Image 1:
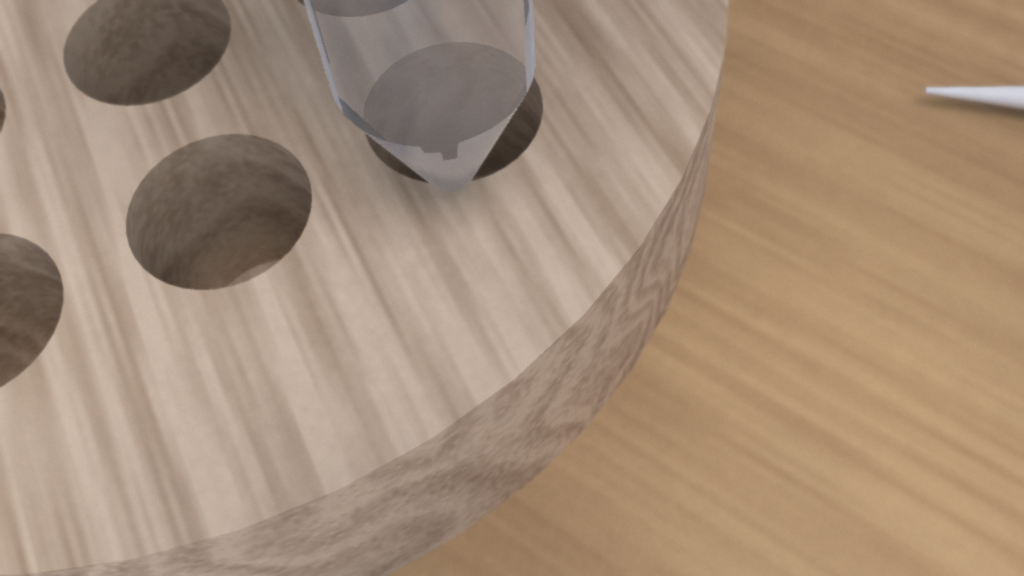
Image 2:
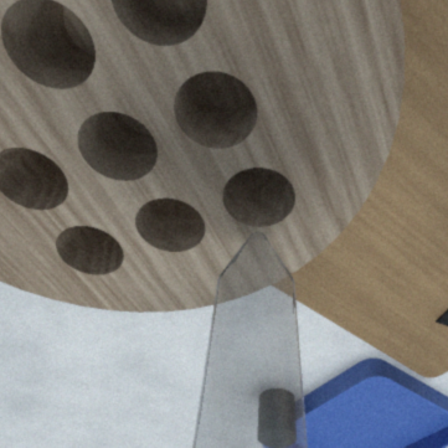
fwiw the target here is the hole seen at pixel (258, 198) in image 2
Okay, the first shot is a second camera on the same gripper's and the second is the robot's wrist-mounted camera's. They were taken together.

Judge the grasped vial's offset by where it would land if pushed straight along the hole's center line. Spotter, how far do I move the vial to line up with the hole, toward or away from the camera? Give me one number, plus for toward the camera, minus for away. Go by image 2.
+15 mm

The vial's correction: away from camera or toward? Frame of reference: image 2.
Toward the camera.

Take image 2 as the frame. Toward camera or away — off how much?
15 mm away from the camera.
